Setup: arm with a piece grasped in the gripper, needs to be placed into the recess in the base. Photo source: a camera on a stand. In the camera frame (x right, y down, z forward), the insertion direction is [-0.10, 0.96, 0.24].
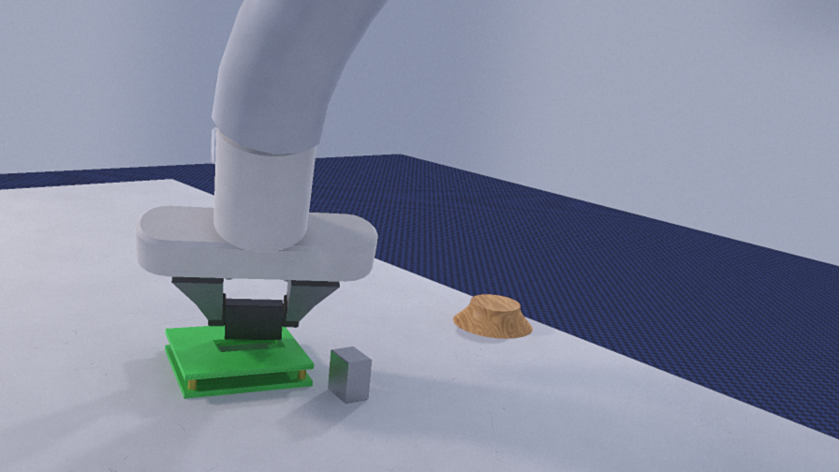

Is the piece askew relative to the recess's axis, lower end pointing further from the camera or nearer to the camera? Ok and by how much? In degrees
0 degrees
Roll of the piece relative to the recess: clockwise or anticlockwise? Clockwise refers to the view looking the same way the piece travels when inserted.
clockwise
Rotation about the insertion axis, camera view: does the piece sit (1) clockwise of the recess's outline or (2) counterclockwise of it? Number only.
1
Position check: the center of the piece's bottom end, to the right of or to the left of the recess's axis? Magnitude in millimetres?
1.9 mm right
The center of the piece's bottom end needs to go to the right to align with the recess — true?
no
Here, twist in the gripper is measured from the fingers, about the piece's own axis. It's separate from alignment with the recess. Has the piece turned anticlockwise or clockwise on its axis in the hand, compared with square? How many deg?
0 degrees
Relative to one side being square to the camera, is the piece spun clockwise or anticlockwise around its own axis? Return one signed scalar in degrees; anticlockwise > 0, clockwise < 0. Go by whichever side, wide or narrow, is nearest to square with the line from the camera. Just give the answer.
+2
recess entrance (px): (249, 343)
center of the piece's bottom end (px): (252, 335)
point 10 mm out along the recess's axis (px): (250, 329)
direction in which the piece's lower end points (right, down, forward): [-0.10, 0.96, 0.24]
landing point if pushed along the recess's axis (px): (252, 340)
